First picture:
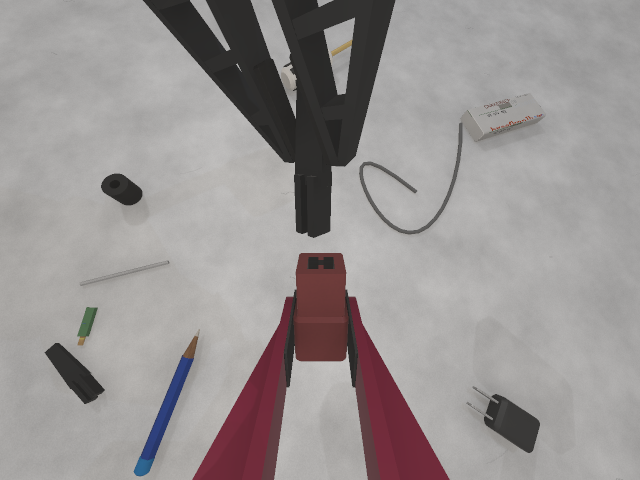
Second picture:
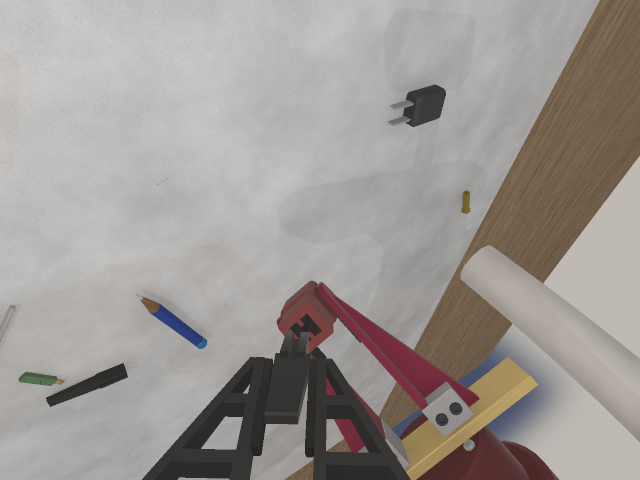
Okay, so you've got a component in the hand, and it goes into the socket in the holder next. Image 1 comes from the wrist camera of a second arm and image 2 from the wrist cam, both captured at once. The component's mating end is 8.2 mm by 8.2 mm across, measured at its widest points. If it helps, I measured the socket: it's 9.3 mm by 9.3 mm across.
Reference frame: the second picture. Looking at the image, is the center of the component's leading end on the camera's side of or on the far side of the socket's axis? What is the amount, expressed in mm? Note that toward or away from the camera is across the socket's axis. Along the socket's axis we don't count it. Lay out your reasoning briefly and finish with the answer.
The second picture: leading end at [297, 342], socket at [305, 329]
The first picture: leading end at [313, 232], socket at [320, 262]
Let g be the gap along the axis, d the offset away from the second picture's camera, and s the offset to the right in the second picture
s ≈ -2.1 mm
In the second picture it looks 5.1 mm out along the axis: 0.32 g + 0.95 d + 0.02 s = 5.1
In the first picture it looks 10.3 mm out along the axis: 0.89 g - 0.27 d - 0.36 s = 10.3
Solving: g = 11.2 mm, d = 1.6 mm
So: far side, 1.6 mm

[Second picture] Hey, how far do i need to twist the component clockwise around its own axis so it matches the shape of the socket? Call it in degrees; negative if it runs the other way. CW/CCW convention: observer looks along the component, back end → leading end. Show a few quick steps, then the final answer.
Across its leading end, its midline runs from [286, 342] to [307, 342]
Matched to the socket, that would run from [289, 348] to [305, 335]
So it's rolled about 42° clockwise
So: -42

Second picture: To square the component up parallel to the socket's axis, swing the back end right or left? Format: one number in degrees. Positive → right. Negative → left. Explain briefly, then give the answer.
Leading end at [297, 342]
30 mm back along its center line: [289, 379]
If it were straight, that would be at [288, 379]
The difference has a component of 1.3 px right
At about 3.44 px/mm, that's 1.3 / 3.44 = 0.4 mm
Its back end leans asin(0.4 / 30) = 1° that way, so its leading end points left
So: -1

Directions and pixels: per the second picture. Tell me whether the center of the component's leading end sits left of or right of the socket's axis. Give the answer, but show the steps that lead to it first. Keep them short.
Leading end at [297, 342], socket at [305, 329]
Gap along the axis ≈ 11.2 mm
Pushed straight in, it lands at [299, 332]
Its miss has a component of 5.2 px left
Scale that way ≈ 2.5 px/mm
Offset = 5.2 / 2.5 = 2.1 mm
So: left
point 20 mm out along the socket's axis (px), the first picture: [320, 206]
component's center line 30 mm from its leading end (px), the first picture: [312, 134]
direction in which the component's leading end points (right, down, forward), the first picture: [-0.01, 0.93, 0.38]
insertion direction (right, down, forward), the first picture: [0.00, 0.93, 0.37]
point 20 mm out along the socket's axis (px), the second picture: [301, 348]
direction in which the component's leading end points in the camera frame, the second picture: [0.02, -0.09, 1.00]
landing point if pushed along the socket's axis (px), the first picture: [313, 261]

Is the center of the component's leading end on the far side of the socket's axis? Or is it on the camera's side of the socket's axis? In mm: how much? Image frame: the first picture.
far side, 0.7 mm

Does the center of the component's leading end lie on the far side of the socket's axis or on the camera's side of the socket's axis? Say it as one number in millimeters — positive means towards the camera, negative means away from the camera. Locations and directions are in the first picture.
-0.7
